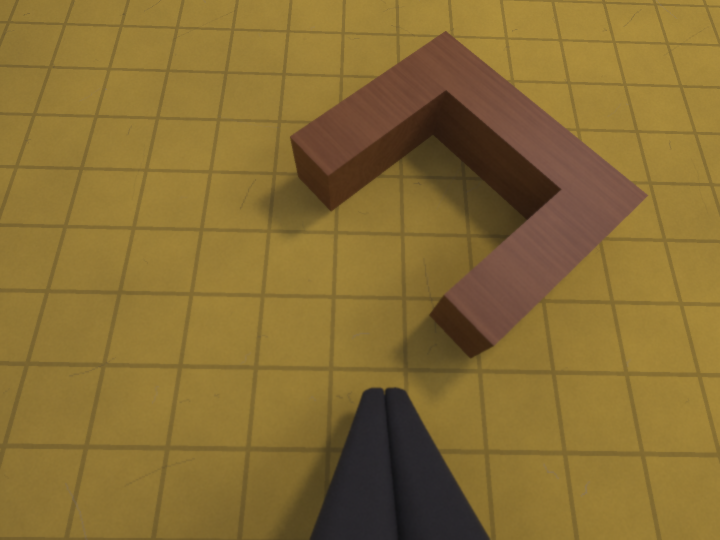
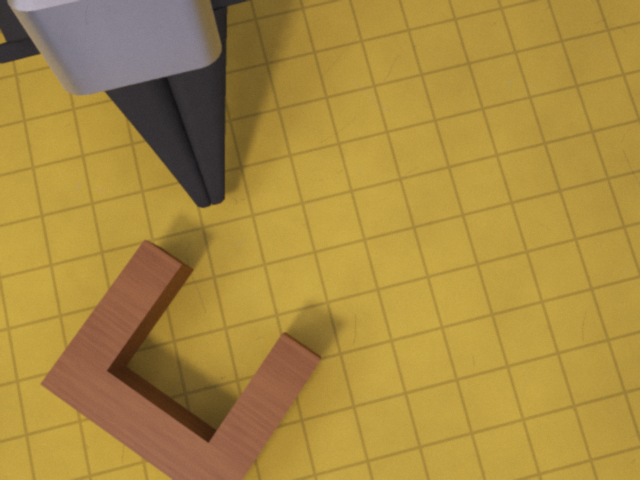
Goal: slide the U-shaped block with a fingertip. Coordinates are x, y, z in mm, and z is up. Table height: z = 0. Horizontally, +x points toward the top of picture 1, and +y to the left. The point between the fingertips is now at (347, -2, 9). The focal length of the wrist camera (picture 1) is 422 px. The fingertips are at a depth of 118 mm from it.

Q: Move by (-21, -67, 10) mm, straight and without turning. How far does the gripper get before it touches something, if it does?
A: All the way

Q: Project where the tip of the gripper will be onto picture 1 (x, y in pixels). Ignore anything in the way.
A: (664, 478)

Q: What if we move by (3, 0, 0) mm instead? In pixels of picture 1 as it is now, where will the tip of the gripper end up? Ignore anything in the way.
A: (383, 380)

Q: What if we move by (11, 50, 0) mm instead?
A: (209, 351)
